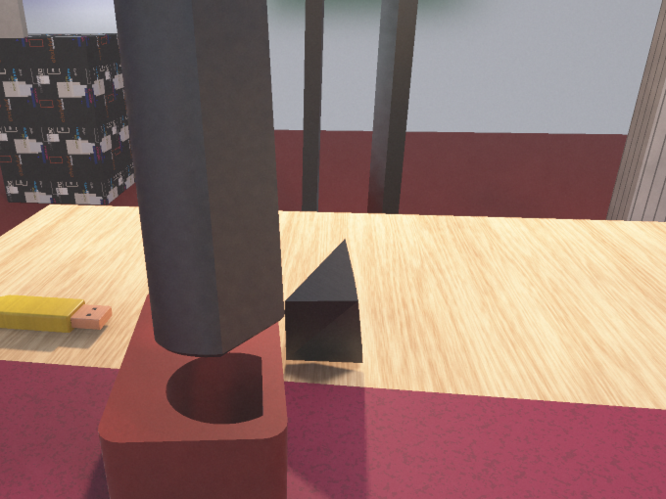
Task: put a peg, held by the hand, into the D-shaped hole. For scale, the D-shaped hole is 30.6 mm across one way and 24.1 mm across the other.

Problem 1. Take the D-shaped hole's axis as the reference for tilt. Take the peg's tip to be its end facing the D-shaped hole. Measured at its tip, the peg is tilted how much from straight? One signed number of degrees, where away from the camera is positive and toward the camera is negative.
-10°

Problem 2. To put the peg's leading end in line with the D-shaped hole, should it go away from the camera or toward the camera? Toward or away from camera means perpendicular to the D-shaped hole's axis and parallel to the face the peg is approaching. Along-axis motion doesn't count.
away

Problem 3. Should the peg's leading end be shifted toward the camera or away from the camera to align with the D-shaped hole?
away

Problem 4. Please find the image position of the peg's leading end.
(223, 332)

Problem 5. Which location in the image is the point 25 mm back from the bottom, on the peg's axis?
(214, 221)

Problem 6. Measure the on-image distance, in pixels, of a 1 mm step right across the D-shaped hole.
4.0

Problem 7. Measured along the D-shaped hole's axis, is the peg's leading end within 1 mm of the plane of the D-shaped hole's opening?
no

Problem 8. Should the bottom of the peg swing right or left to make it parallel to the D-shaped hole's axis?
left

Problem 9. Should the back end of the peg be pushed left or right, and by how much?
Right, 2°

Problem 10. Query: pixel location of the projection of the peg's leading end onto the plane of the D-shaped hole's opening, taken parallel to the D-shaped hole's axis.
(227, 404)

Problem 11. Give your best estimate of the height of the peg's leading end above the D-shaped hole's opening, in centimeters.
1.97 cm

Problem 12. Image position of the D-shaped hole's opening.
(227, 384)

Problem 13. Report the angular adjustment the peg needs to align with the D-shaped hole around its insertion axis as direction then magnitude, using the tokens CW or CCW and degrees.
CCW 32

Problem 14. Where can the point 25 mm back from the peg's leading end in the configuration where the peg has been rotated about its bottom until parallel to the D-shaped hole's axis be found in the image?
(218, 226)
